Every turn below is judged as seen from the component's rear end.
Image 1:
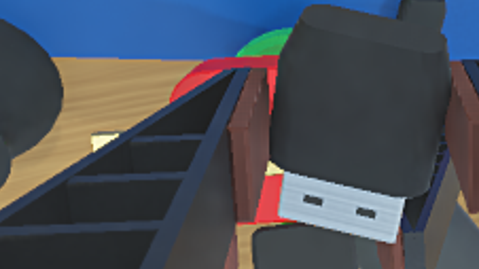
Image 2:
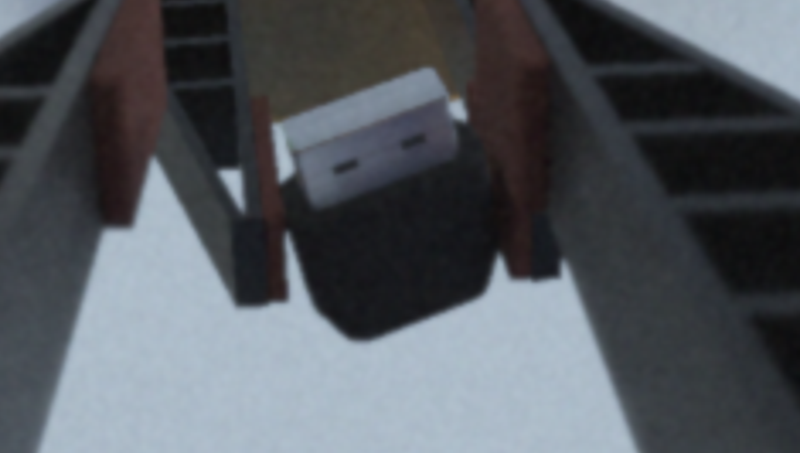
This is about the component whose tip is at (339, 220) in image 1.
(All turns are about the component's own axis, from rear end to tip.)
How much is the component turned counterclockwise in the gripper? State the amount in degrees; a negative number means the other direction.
-12

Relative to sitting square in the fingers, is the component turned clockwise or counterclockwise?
clockwise
